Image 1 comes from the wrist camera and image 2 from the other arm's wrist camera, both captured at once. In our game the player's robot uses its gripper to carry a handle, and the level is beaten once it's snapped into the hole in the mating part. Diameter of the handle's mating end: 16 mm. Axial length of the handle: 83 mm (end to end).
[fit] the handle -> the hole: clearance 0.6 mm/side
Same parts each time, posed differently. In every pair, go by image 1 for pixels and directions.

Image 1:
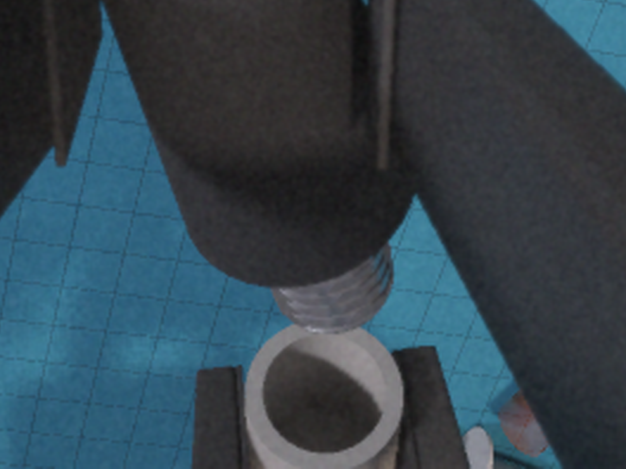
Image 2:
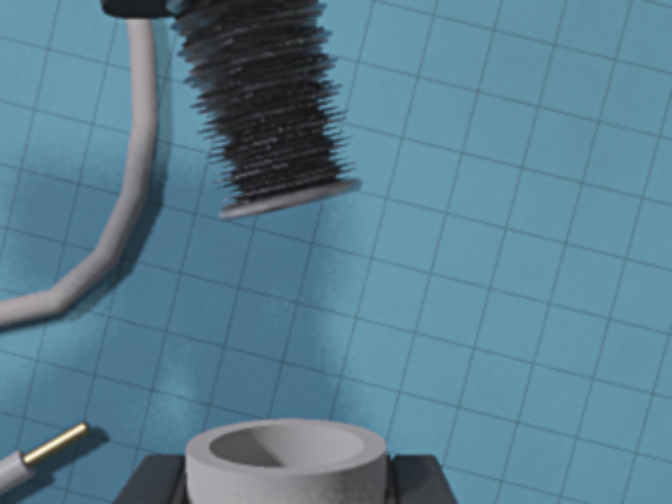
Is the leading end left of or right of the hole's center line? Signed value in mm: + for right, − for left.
0.6
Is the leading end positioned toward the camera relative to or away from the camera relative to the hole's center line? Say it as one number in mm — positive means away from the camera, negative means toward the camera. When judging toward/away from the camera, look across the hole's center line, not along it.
1.7
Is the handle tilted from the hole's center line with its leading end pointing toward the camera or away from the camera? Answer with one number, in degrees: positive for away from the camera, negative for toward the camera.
1.7

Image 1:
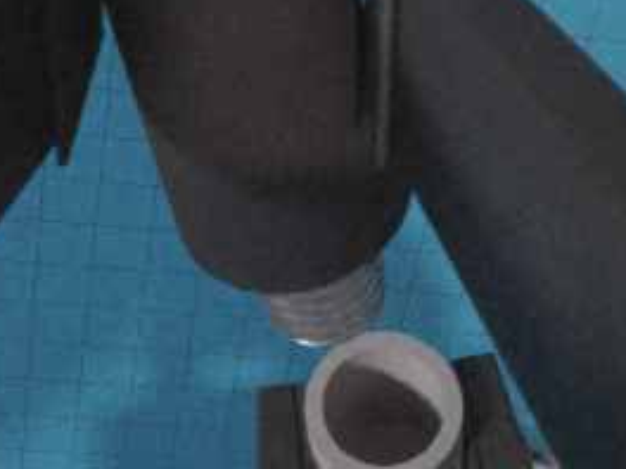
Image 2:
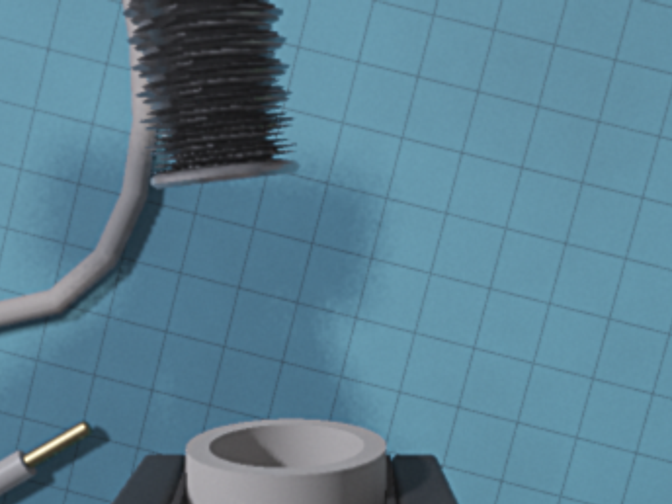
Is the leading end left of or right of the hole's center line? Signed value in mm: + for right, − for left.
-5.9
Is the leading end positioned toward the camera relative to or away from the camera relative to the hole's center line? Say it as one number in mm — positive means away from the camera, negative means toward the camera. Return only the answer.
0.8
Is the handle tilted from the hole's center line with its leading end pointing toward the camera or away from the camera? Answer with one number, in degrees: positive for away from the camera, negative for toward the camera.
-1.0
